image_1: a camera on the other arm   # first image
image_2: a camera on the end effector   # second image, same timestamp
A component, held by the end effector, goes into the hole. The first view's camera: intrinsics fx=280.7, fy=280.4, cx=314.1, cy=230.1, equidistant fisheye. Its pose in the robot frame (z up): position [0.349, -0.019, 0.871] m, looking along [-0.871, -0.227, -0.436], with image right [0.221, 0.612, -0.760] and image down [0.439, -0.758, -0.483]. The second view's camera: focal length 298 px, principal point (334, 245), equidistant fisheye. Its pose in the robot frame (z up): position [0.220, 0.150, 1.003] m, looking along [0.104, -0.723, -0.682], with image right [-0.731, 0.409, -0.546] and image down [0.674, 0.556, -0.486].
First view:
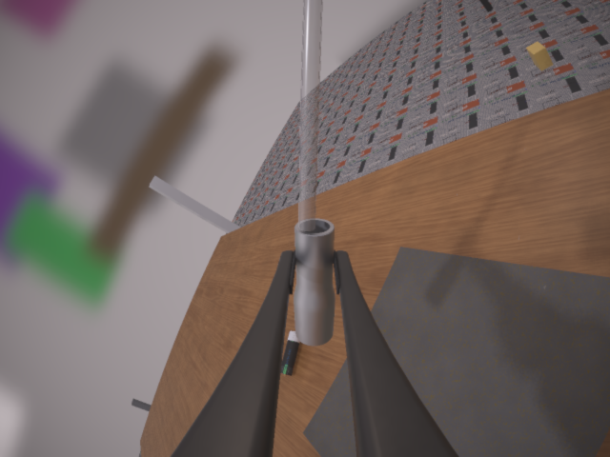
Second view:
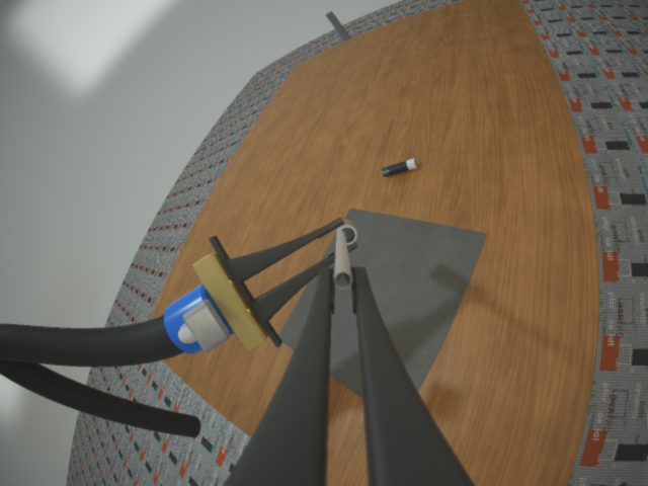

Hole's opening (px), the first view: (314, 226)
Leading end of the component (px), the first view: (307, 227)
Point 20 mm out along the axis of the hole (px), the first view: (314, 185)
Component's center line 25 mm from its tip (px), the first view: (308, 174)
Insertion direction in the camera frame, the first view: [0.00, 0.89, 0.45]
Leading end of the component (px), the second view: (340, 234)
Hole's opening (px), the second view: (347, 235)
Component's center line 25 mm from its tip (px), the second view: (341, 238)
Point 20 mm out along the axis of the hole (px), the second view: (347, 237)
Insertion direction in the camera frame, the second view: [0.02, -0.13, 0.99]
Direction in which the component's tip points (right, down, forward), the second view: [0.02, -0.16, 0.99]
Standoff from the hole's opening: 1.6 mm
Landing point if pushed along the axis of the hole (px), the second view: (340, 234)
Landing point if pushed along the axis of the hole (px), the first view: (307, 230)
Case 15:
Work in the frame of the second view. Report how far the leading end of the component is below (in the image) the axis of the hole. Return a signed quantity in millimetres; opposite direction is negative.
-0.6
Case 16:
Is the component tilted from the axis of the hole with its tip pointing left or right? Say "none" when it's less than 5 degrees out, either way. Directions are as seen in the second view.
none
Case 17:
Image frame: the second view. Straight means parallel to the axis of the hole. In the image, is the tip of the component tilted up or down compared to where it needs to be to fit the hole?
up
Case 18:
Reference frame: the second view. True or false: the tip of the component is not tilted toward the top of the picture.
False
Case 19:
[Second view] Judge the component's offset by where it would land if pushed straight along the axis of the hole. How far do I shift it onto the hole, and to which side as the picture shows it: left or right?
5.8 mm to the right
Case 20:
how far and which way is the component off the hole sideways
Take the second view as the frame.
5.8 mm left
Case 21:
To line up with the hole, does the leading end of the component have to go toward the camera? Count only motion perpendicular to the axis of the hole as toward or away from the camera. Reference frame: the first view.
No
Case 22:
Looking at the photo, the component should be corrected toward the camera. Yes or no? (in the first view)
No
